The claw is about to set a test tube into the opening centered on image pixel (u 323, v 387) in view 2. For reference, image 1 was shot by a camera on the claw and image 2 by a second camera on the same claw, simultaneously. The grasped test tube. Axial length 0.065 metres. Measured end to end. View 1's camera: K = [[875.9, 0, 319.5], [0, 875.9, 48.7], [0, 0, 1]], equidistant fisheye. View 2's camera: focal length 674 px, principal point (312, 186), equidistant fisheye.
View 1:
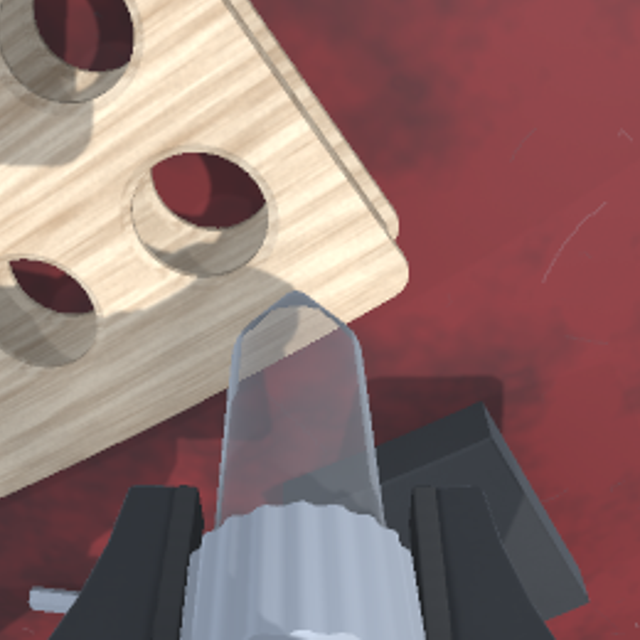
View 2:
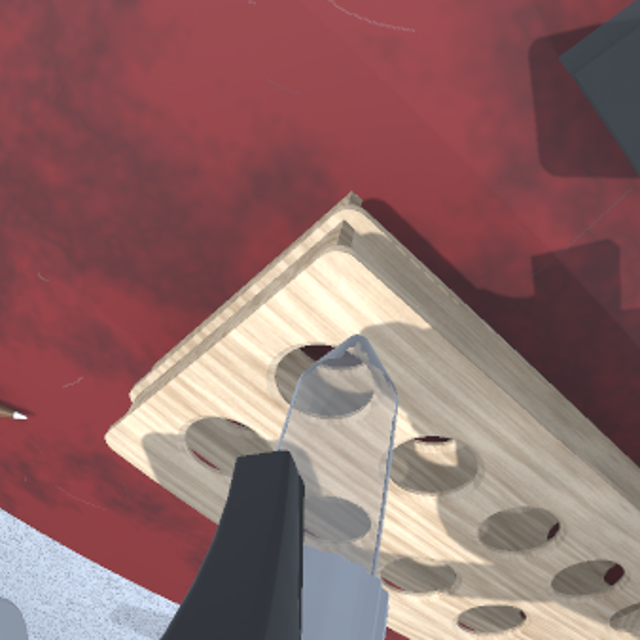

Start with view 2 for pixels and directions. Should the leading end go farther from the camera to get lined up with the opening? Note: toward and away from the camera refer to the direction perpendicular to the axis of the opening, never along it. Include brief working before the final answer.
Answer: View 2: leading end at (358, 343), opening at (323, 387)
View 1: leading end at (296, 303), opening at (198, 220)
Let g be the gap along the axis, d the offset away from view 2's camera, and s the offset to the right in view 2
s ≈ 4.5 mm
In view 2 it looks -8.8 mm out along the axis: 0.68 g + 0.73 d - 0.02 s = -8.8
In view 1 it looks 16.2 mm across the axis (right is positive): -1.0 d - 0.08 s = 16.2
Solving: g = 5.0 mm, d = -16.6 mm
Final answer: Yes
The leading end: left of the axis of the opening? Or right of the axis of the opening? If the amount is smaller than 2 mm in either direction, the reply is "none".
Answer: Right
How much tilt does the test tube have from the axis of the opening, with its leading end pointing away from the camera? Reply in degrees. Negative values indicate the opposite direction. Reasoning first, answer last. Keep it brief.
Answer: If it were straight, the test tube would be seen about 38° from end-on
It's seen about 37° from end-on
Its rear end leans 38 - 37 = 1° closer to the camera, so its leading end points farther from the camera
Final answer: 1
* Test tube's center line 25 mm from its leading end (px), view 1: (297, 411)
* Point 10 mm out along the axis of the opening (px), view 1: (188, 252)
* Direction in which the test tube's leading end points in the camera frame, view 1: [-0.03, -0.24, 0.97]
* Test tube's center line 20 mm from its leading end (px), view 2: (341, 421)
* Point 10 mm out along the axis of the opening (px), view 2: (314, 422)
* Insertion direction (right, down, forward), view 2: [0.17, -0.41, 0.89]
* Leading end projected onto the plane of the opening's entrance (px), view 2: (361, 326)
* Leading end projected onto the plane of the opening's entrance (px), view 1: (296, 285)
